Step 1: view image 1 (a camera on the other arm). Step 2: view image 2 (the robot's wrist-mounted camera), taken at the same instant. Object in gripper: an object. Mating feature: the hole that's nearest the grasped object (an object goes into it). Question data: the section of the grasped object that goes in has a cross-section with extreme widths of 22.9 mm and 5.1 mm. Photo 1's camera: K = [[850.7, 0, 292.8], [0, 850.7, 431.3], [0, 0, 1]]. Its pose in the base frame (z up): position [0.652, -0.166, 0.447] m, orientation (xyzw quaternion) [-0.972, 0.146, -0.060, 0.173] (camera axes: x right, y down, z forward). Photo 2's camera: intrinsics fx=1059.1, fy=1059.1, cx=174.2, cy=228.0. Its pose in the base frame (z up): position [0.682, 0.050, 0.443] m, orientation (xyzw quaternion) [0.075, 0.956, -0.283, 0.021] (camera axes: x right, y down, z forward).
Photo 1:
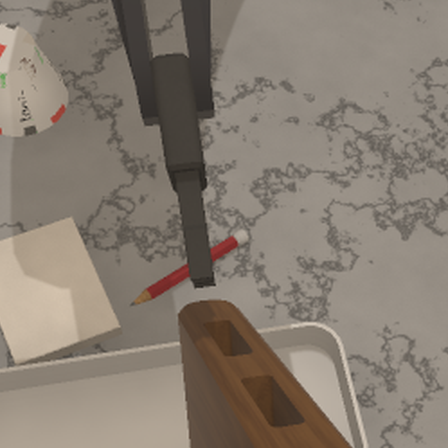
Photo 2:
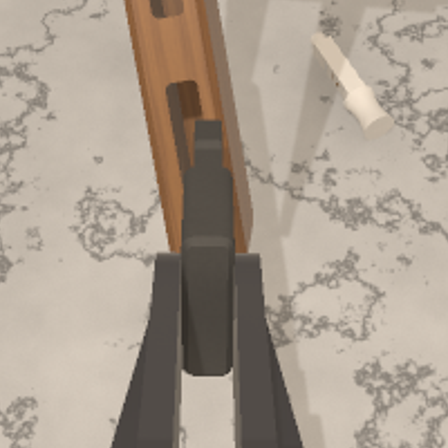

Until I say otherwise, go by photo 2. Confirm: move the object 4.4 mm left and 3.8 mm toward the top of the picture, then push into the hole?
No. Tilt the object's tail end 3.9° left and 21.5° toward the top of the picture, pivoting on its leading end. Turn it 10.8° counterclockwise, as seen from its tail end. Then make that move, and push it straight in.
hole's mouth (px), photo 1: (227, 337)
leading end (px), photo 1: (203, 282)
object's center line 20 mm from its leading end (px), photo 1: (190, 192)
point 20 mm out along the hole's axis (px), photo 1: (221, 249)
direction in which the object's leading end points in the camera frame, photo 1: [0.14, 0.99, 0.09]
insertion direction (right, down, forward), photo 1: [0.03, 0.90, 0.44]
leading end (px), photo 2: (208, 168)
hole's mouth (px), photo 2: (190, 141)
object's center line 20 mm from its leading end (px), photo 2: (207, 224)
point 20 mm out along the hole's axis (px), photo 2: (181, 153)
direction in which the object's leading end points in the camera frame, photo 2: [0.03, -0.54, 0.84]
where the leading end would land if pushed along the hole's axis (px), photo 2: (212, 160)
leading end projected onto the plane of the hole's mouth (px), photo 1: (207, 333)
